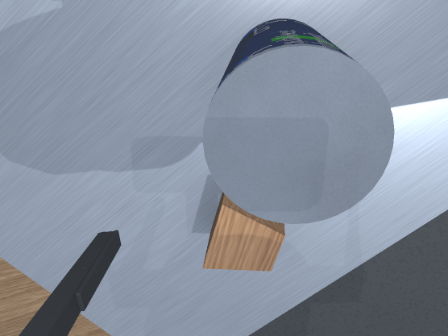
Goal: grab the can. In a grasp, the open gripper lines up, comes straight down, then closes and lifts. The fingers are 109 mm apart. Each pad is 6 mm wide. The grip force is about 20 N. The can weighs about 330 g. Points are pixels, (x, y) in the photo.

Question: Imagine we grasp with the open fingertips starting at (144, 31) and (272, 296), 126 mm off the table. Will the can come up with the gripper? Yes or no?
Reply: No
